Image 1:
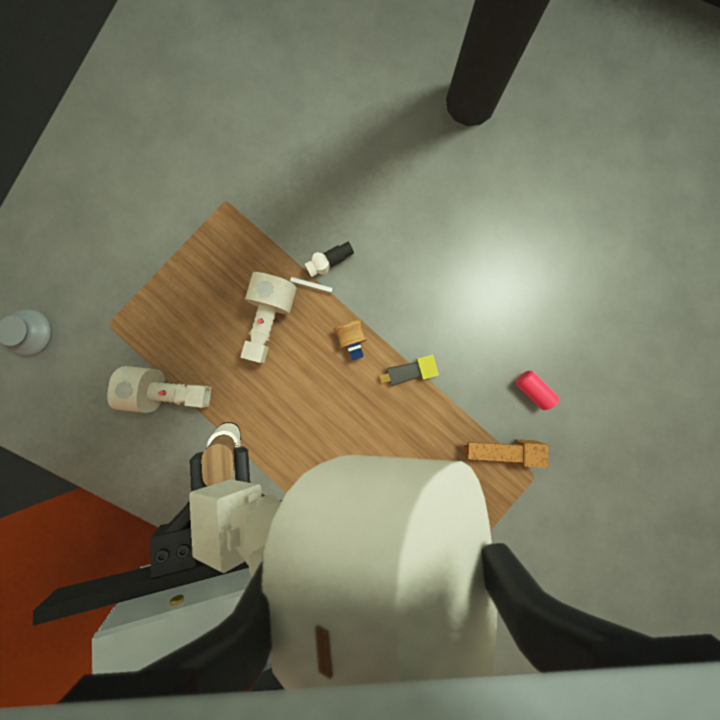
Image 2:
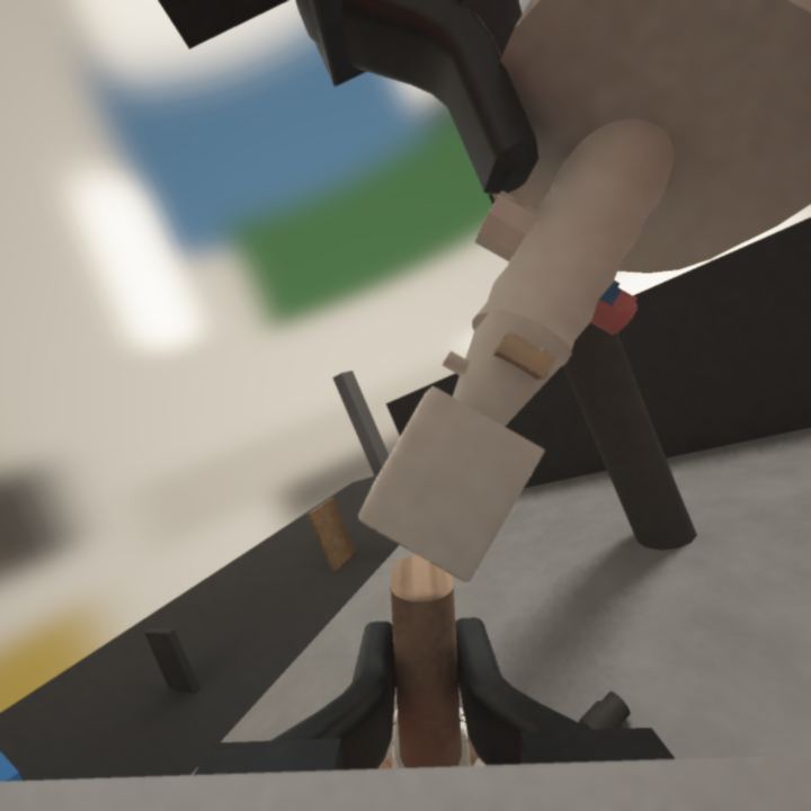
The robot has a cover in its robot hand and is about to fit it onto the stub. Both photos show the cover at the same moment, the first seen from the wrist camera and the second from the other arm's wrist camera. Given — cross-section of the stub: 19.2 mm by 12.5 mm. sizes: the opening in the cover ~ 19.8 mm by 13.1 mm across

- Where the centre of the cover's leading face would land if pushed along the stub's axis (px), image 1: [217, 502]
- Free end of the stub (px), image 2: [421, 575]
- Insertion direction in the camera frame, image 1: [-0.34, 0.09, 0.94]
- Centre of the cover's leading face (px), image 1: [213, 516]
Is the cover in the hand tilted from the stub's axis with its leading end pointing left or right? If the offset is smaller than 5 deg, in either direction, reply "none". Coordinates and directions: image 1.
Left
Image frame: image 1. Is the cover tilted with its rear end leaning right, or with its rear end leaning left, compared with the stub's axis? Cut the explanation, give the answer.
Right
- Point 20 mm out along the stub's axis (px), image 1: [213, 478]
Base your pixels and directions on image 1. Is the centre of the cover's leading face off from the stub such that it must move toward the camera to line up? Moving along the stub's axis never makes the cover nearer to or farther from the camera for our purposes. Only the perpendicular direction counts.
Yes
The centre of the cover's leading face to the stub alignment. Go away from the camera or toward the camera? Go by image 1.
Toward
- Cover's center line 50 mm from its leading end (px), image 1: [299, 544]
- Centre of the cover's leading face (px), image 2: [412, 523]
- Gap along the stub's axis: 16.4 mm
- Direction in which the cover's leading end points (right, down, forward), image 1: [-0.79, 0.13, 0.60]
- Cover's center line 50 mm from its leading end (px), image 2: [564, 258]
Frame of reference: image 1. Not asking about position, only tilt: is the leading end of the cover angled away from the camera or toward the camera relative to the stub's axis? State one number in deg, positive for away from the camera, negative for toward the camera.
+14
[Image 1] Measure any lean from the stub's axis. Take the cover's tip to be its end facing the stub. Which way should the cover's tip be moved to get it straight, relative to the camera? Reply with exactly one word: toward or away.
toward
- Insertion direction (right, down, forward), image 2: [0.05, 1.00, 0.02]
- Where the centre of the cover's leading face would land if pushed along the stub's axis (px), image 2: [417, 622]
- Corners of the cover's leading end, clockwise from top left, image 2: [374, 482], [449, 525], [470, 586], [355, 520]
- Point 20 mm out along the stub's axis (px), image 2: [416, 479]
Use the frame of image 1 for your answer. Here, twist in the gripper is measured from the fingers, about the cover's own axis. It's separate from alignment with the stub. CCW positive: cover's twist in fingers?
+2°
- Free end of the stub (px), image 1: [217, 466]
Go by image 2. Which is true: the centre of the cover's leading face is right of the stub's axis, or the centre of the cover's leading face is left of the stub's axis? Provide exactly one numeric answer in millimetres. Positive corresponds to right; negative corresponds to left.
-1.1
